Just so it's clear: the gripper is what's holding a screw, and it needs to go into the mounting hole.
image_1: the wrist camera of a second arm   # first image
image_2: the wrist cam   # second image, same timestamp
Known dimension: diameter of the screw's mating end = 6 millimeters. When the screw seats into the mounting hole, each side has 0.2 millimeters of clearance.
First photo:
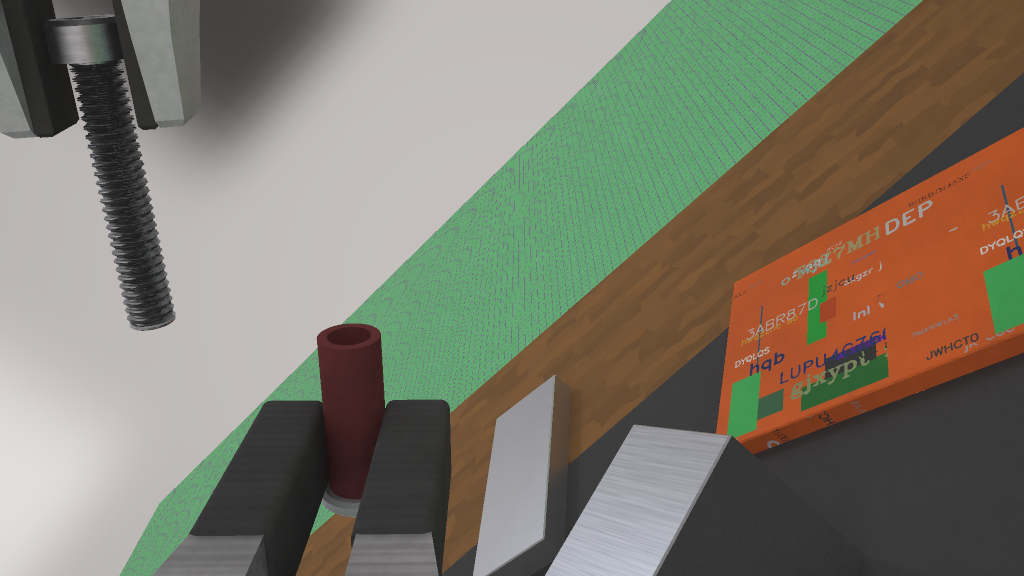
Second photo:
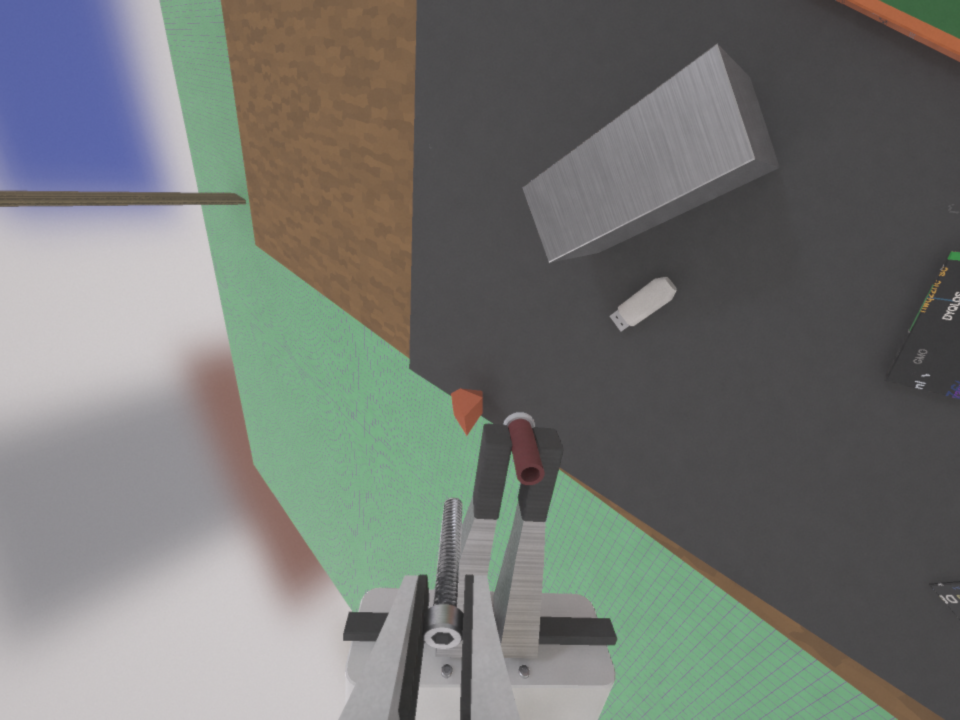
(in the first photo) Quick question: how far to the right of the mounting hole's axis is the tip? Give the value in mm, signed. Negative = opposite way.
-25
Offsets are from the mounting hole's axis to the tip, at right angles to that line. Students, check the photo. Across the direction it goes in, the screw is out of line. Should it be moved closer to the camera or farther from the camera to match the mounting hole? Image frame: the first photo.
Farther
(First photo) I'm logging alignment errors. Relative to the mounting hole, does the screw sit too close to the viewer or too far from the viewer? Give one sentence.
It sits too close to the viewer.
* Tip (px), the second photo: (453, 503)
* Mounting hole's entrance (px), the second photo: (530, 474)
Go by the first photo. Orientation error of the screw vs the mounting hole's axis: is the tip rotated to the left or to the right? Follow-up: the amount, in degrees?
Right, 3 degrees
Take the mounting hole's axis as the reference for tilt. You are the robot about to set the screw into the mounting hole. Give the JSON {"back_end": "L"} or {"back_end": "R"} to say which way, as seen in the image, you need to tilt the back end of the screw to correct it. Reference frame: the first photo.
{"back_end": "R"}
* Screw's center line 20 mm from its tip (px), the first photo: (120, 173)
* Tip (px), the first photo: (152, 322)
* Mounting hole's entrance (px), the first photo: (348, 335)
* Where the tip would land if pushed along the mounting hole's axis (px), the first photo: (159, 362)
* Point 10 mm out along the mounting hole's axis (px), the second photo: (536, 498)
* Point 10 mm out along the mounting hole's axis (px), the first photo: (344, 270)
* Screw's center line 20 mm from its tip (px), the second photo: (448, 562)
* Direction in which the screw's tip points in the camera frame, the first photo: [0.05, 0.93, 0.37]
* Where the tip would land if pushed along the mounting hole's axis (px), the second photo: (453, 489)
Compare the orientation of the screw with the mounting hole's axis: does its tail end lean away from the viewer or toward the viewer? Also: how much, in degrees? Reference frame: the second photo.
Toward, 1 degree
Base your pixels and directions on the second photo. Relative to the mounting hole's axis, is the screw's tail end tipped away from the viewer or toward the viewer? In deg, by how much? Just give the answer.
Toward, 1 degree
